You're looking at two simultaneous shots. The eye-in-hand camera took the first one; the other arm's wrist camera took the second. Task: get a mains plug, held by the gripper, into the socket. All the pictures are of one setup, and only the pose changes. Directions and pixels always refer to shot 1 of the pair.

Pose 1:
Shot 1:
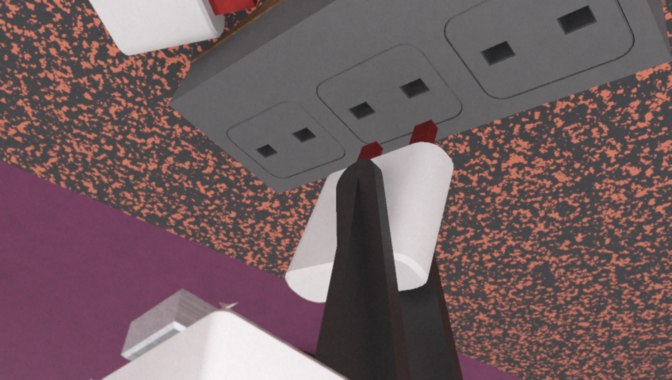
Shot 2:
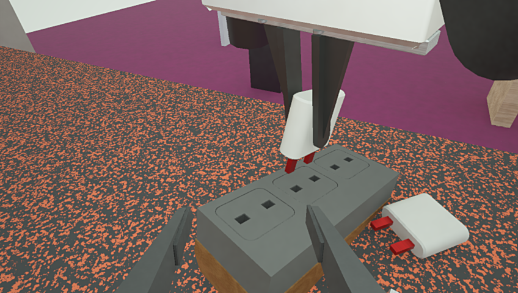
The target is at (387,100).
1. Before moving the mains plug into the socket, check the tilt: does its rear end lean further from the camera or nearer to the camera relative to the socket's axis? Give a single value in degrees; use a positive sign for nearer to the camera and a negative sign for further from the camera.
3
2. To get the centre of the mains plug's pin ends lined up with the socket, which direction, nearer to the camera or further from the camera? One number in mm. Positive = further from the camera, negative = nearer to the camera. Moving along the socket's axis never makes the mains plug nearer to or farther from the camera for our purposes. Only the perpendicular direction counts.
-4.0
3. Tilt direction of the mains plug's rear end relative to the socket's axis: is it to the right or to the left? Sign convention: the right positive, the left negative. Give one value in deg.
-4
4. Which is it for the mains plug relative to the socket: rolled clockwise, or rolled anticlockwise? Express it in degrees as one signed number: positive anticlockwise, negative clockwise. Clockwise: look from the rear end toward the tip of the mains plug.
1
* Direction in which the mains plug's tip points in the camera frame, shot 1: [0.30, -0.74, 0.60]

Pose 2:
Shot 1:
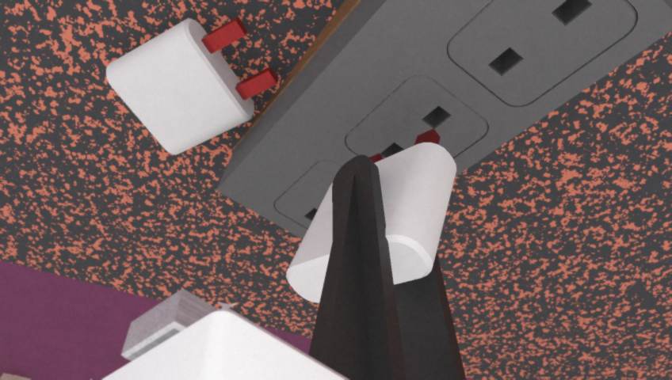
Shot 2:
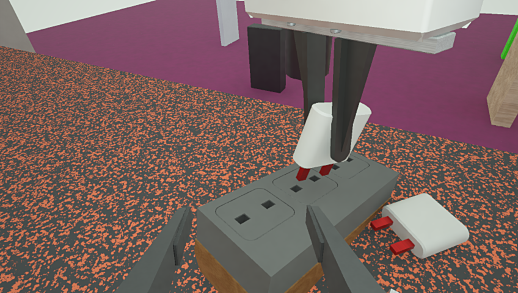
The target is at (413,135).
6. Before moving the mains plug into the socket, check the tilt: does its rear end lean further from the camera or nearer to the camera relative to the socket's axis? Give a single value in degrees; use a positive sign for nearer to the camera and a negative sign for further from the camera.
6
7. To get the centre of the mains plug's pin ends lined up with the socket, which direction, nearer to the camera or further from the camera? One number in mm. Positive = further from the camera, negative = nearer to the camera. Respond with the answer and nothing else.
-0.3
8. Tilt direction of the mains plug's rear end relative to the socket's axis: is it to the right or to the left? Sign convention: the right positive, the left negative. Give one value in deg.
-8
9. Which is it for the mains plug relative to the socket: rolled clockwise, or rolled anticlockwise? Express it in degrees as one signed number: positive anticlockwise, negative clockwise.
-14
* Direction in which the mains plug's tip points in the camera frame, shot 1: [0.31, -0.64, 0.70]

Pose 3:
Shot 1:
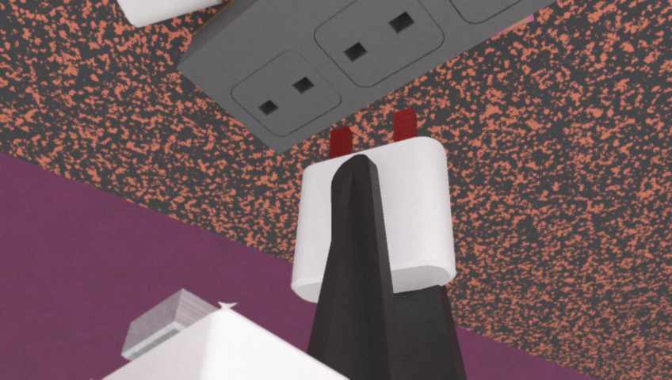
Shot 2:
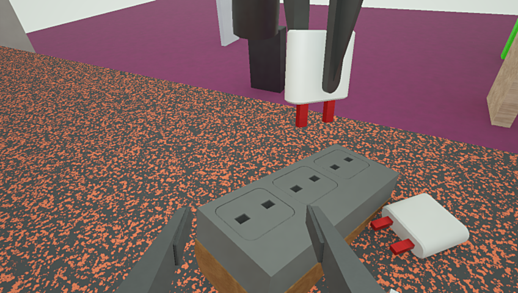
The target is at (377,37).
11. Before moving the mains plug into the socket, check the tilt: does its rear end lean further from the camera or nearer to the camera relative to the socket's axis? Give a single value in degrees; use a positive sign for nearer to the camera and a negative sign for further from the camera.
-6
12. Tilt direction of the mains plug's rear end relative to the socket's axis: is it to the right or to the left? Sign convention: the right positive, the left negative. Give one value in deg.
6
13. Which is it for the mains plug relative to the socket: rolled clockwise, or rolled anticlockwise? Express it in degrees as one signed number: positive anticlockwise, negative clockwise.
-15
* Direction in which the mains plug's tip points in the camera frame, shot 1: [0.05, -0.83, 0.56]

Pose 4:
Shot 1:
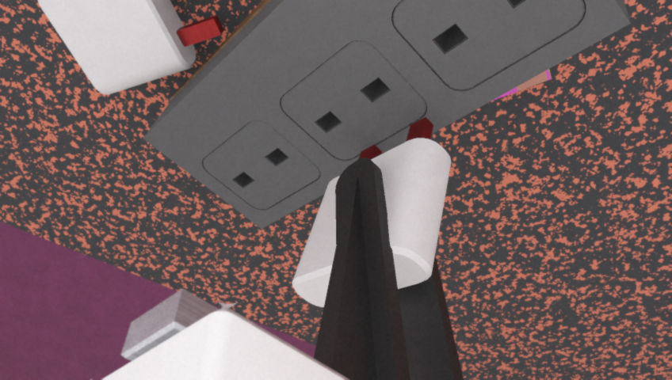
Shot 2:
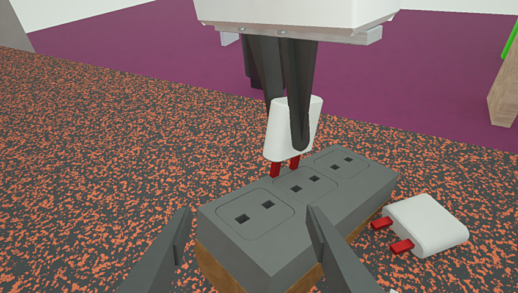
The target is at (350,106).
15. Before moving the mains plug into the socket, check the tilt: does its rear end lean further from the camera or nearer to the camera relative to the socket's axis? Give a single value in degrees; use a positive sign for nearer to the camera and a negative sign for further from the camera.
-3
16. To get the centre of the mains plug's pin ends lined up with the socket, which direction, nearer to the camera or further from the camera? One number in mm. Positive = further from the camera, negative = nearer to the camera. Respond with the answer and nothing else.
-5.3
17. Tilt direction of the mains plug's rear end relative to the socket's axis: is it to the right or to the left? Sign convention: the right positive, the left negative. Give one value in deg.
-1
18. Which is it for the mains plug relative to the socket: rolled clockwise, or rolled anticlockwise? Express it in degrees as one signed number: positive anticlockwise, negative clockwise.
-1
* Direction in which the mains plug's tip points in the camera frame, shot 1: [0.26, -0.74, 0.63]

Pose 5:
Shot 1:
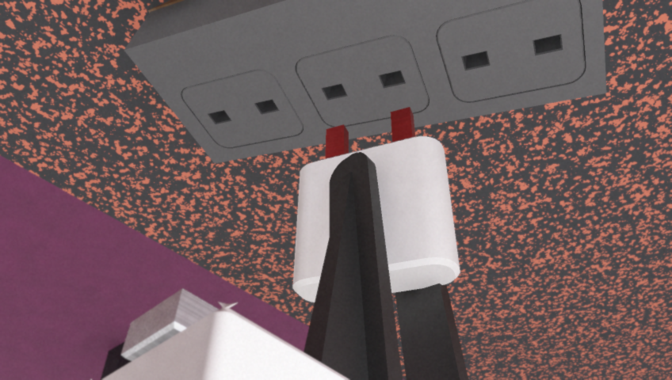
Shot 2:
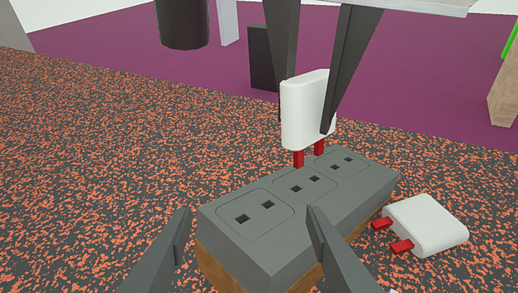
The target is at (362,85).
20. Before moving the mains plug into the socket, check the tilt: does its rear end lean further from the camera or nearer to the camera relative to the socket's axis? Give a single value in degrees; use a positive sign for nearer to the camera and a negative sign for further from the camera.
-4
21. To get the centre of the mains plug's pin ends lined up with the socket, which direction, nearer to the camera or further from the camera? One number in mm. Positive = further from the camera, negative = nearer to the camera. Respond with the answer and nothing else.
5.1
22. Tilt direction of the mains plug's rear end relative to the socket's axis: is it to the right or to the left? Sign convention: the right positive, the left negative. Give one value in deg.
9
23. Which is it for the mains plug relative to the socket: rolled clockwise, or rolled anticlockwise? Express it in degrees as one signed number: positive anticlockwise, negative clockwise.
0
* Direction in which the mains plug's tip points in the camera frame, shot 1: [0.01, -0.83, 0.56]
